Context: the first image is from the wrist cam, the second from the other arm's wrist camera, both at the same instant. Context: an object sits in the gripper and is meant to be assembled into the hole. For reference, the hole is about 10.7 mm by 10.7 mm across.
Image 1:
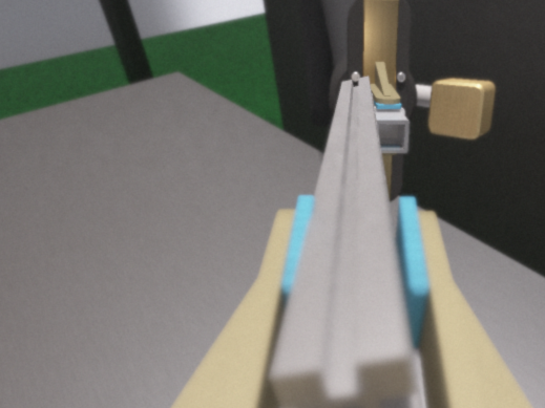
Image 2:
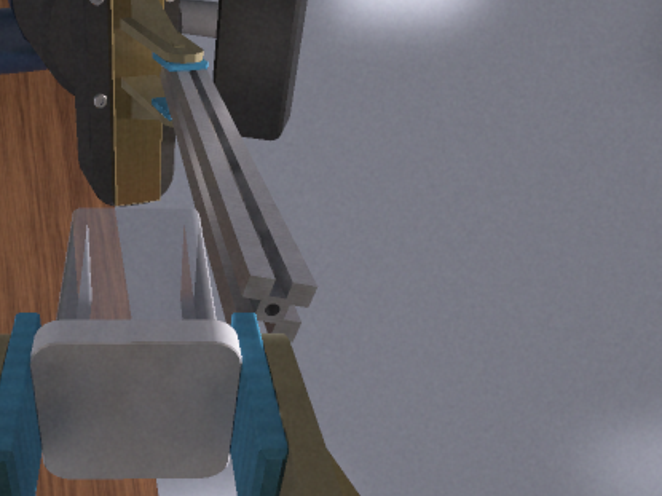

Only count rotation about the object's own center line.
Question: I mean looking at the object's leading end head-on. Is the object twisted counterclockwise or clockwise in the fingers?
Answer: clockwise
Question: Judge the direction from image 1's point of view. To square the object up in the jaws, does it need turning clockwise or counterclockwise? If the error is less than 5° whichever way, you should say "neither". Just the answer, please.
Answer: clockwise
